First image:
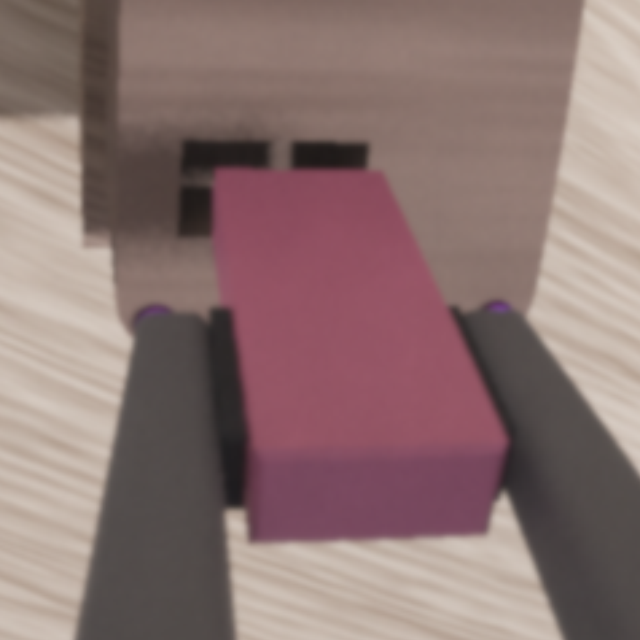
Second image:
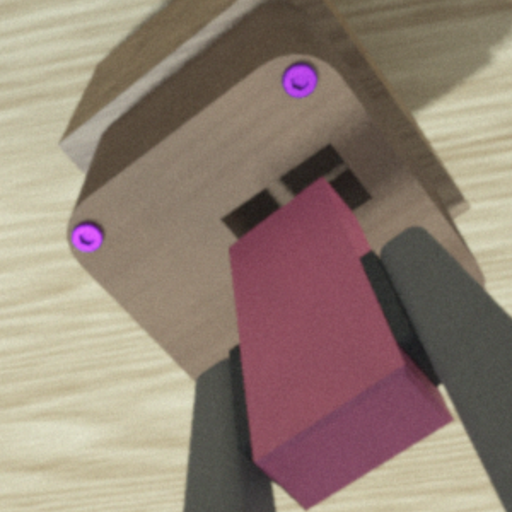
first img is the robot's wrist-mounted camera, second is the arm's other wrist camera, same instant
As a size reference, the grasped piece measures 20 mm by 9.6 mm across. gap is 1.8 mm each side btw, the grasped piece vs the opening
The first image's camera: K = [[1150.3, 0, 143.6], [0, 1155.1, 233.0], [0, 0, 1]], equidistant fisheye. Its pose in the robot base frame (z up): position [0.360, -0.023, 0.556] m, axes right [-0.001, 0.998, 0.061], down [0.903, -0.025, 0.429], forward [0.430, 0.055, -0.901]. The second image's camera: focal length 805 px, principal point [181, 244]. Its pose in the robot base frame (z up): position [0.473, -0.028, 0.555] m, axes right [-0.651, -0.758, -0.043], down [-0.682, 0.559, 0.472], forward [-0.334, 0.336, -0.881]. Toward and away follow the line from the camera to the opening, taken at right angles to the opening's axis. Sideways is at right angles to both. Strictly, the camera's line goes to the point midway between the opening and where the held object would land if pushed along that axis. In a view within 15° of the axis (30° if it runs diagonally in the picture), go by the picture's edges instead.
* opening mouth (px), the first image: [273, 189]
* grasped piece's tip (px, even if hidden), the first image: [296, 204]
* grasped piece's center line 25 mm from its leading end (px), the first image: [325, 307]
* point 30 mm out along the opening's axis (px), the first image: [321, 307]
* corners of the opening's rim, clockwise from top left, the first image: [181, 139], [370, 141], [359, 237], [177, 237]
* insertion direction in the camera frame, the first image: [-0.06, -0.43, 0.90]
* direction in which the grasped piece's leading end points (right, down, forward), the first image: [0.00, -0.43, 0.90]
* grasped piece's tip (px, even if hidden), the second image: [291, 230]
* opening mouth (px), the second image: [295, 208]
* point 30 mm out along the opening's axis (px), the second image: [312, 299]
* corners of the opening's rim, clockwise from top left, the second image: [219, 219], [330, 142], [372, 198], [263, 269]
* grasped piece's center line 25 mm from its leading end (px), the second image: [312, 304]
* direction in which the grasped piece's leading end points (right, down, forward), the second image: [0.00, -0.43, 0.90]
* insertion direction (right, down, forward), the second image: [0.04, -0.47, 0.88]
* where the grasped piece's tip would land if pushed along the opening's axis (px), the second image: [288, 216]
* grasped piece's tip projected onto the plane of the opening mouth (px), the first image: [288, 186]
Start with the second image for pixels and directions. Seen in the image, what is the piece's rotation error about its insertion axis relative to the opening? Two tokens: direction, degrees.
anticlockwise 2
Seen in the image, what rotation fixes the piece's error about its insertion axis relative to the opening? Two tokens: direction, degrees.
clockwise 2
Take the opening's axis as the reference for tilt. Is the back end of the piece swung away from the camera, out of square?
No
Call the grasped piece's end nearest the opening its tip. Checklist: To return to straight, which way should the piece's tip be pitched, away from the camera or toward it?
The tip should be pitched 2° toward the camera.
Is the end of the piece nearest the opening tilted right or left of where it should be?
left
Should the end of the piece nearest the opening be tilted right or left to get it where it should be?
right
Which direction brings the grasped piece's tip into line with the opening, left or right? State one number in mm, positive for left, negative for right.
-1
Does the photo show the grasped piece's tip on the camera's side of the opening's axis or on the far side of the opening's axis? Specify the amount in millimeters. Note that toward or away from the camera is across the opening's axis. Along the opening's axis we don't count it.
1 mm to the far side
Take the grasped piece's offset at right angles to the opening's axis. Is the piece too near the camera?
No
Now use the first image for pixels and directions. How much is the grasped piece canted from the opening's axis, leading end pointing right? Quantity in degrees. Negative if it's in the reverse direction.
3
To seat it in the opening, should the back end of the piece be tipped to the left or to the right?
right
